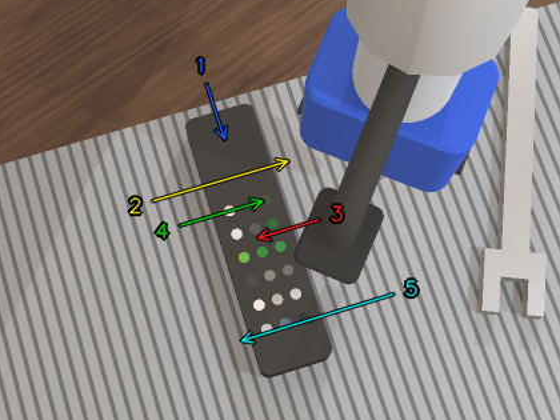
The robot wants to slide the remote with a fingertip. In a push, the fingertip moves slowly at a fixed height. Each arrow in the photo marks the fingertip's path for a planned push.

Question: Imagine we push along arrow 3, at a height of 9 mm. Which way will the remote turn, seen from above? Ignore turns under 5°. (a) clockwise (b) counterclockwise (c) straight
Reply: c
